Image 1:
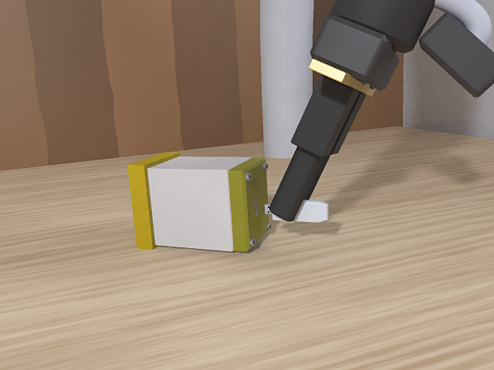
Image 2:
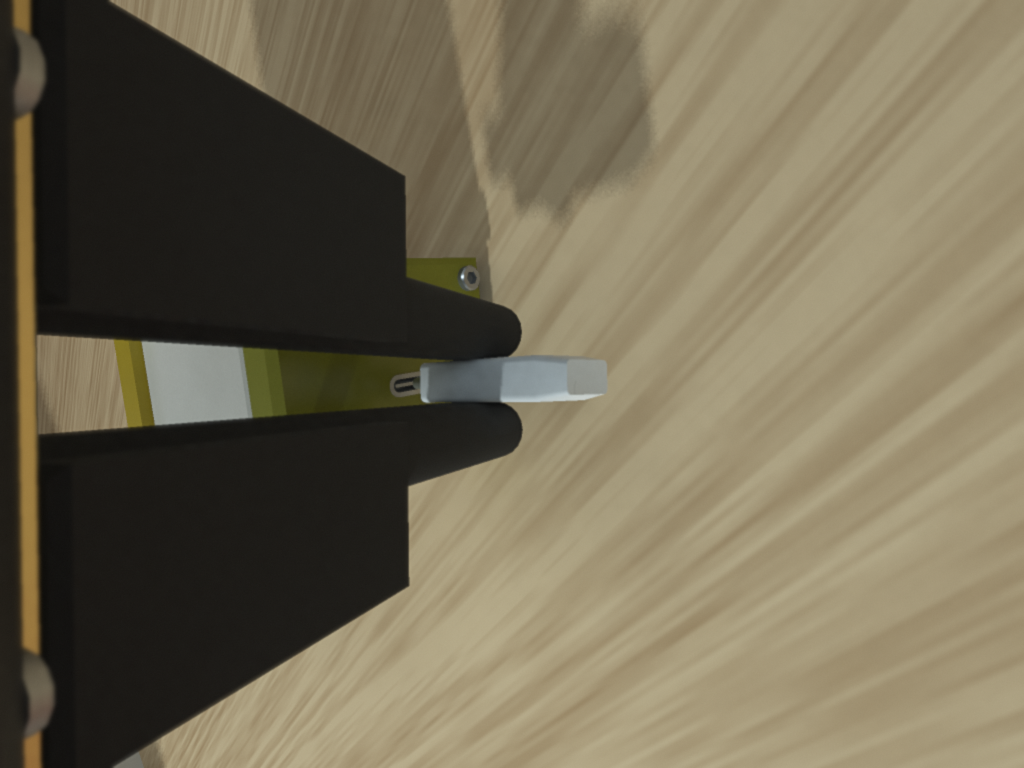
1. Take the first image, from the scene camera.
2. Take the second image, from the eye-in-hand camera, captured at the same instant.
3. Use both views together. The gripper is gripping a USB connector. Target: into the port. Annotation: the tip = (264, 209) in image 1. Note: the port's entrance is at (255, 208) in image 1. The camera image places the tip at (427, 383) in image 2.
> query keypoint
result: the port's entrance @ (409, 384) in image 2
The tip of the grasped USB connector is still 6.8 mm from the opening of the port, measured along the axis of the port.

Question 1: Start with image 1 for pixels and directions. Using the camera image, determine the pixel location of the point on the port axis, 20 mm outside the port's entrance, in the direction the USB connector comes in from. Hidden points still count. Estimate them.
(282, 210)

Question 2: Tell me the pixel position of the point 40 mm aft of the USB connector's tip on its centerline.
(319, 211)

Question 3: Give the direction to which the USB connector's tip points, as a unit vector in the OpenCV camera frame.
[-0.94, -0.02, 0.35]

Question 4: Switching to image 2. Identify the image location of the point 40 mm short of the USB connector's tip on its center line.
(561, 378)

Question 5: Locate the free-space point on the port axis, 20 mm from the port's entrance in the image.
(465, 384)

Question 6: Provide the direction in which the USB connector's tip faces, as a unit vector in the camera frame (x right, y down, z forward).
[-0.70, 0.02, 0.71]

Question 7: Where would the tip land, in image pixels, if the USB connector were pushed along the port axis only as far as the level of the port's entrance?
(409, 383)

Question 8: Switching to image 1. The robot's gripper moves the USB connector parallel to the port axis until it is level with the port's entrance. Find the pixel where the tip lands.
(256, 208)

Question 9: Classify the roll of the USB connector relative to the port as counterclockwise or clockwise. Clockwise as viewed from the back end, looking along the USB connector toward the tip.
clockwise

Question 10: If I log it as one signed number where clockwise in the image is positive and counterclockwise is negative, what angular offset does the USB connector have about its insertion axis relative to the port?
7.7°

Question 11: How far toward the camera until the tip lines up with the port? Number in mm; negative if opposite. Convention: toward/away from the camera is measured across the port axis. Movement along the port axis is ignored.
+0.2

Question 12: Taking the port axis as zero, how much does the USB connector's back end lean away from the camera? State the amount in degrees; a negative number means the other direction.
+1.2

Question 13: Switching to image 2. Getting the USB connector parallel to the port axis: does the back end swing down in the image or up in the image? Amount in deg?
down, 1.3°

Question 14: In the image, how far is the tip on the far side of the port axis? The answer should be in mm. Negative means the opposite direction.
-0.1
